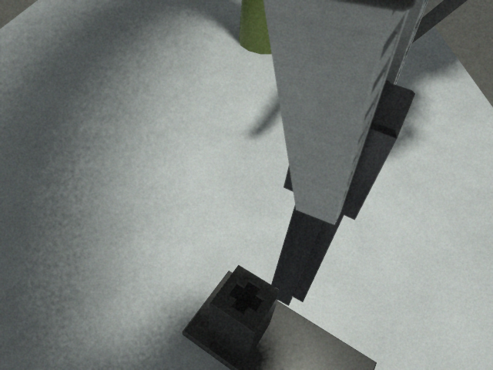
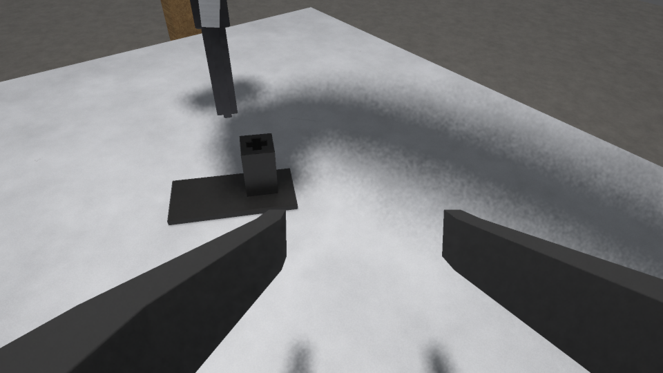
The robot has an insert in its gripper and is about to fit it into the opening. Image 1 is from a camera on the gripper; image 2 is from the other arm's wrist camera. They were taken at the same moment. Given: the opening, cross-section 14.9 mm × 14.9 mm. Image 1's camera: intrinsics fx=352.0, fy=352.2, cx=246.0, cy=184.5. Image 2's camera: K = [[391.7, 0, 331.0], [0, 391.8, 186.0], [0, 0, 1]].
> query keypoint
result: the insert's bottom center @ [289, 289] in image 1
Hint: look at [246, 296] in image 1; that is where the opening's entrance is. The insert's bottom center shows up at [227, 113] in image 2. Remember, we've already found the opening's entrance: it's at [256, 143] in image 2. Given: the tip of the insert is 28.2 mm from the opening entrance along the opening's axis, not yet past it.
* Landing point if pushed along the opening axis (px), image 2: [232, 145]
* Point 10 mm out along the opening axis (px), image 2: [255, 132]
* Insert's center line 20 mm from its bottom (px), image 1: [299, 263]
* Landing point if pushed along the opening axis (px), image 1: [278, 317]
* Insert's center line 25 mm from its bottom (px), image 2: [222, 80]
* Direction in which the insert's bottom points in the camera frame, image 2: [-0.04, 0.74, 0.67]
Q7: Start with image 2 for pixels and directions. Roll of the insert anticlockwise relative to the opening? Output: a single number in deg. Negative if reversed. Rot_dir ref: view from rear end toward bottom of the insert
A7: 3
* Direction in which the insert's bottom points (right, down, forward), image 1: [-0.09, 0.68, 0.73]
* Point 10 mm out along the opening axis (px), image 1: [248, 286]
